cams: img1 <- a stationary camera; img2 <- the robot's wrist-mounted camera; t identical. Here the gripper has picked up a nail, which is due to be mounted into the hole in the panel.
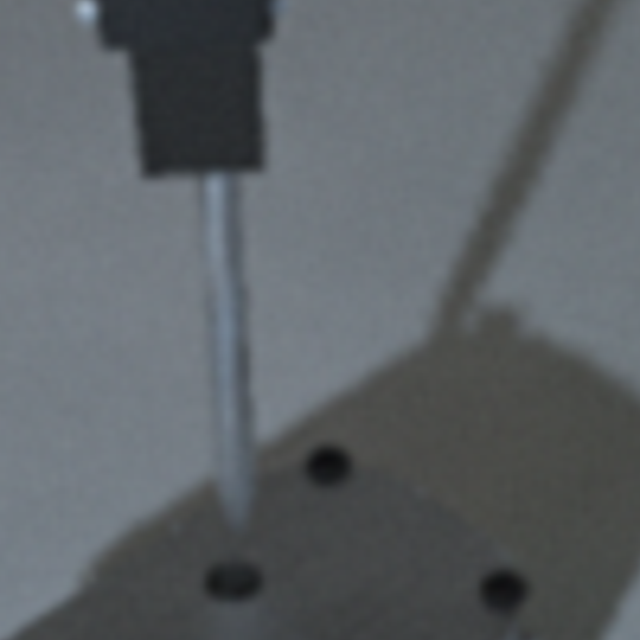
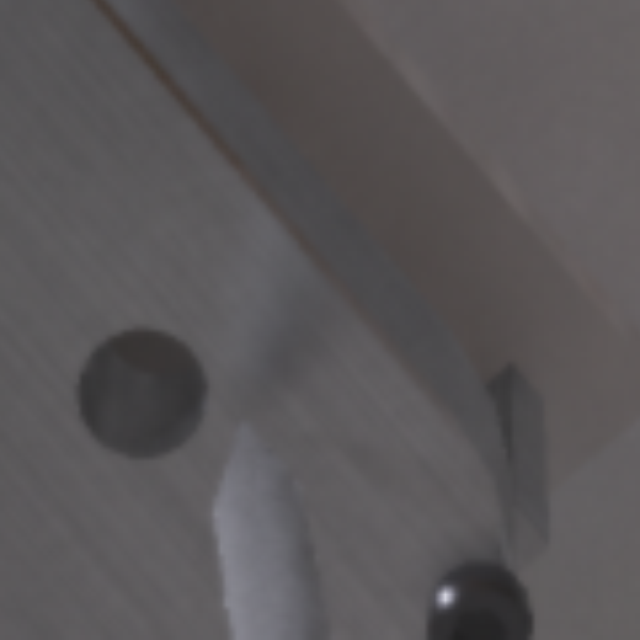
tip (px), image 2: (245, 429)
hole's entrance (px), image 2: (143, 393)
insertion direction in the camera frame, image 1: [0.00, 0.64, 0.77]
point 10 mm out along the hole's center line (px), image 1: (227, 515)
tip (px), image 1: (239, 537)
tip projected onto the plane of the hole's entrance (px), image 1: (240, 547)
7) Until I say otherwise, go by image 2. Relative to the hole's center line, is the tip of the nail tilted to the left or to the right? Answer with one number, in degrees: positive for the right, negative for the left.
-11
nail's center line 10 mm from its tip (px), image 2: (267, 554)
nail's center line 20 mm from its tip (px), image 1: (230, 381)
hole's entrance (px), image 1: (233, 581)
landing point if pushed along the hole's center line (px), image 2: (248, 412)
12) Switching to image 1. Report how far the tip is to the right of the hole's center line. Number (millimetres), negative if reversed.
1.1
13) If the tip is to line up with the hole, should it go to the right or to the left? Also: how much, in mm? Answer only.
1.1 mm left
